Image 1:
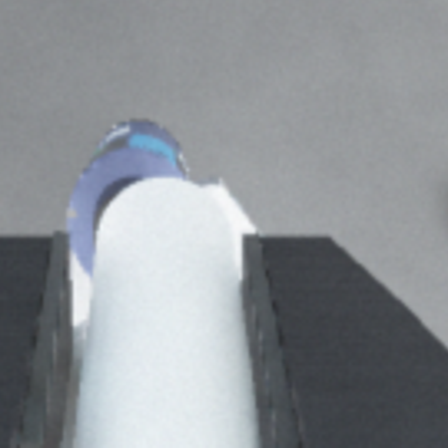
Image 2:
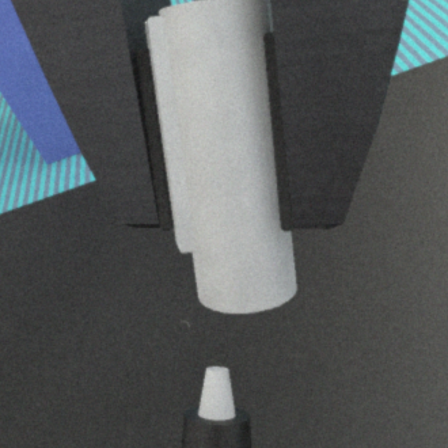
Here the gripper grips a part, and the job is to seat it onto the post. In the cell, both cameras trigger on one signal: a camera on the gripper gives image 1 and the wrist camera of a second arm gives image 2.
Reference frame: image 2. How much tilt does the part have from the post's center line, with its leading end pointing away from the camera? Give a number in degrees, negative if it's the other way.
19.6

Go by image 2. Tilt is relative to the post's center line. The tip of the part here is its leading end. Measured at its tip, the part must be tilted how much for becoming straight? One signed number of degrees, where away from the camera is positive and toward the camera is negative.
-19.6°

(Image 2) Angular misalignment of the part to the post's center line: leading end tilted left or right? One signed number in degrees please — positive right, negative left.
7.1
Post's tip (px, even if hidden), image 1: (130, 243)
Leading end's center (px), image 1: (165, 245)
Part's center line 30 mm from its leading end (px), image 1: (166, 432)
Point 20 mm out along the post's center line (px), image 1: (126, 275)
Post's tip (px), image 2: (217, 369)
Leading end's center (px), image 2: (247, 292)
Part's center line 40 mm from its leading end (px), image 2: (219, 60)
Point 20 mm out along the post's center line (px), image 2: (218, 251)
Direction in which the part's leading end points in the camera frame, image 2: [0.13, 0.97, 0.19]
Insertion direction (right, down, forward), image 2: [-0.02, 0.99, -0.14]
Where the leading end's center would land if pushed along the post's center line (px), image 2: (246, 369)
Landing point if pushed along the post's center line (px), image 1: (164, 227)
